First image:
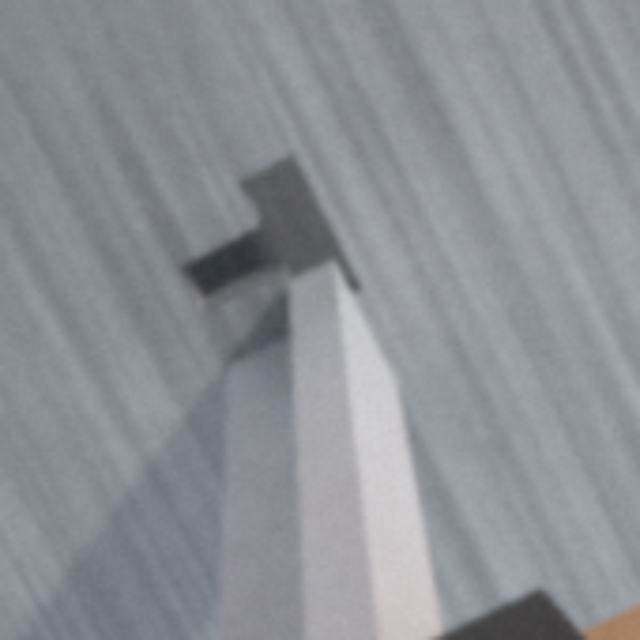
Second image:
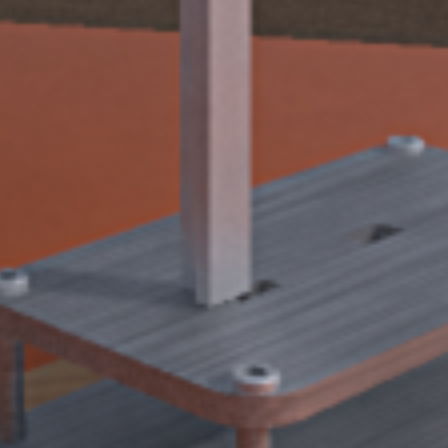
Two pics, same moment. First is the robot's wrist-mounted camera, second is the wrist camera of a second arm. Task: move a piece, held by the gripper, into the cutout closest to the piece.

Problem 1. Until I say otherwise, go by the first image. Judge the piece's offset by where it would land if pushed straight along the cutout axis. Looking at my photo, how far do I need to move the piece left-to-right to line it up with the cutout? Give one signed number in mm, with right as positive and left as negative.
-2.8 mm
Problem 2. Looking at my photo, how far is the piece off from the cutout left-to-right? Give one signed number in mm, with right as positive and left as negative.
+2.8 mm
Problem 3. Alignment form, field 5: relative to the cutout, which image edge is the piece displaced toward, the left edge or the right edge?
Right edge
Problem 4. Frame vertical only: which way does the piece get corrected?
Toward the top
